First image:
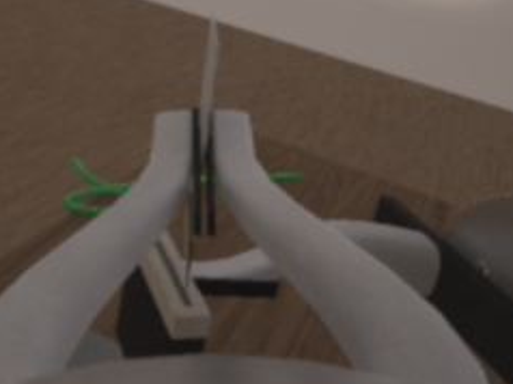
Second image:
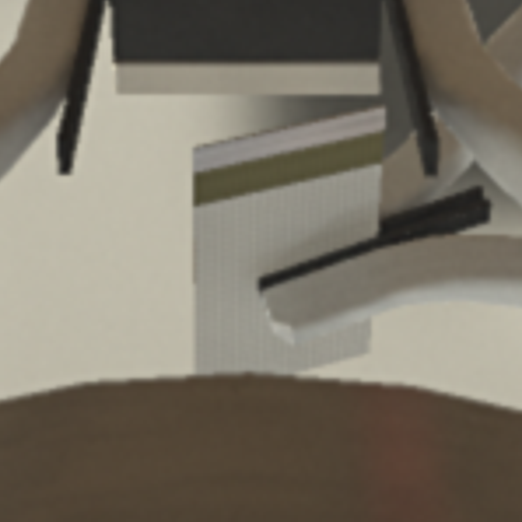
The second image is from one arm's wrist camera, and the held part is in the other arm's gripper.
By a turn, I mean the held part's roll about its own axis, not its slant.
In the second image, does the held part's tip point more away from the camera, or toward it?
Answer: Toward

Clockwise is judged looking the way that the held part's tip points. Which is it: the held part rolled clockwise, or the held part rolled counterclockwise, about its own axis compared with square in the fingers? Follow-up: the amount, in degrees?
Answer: Counterclockwise, 1 degree
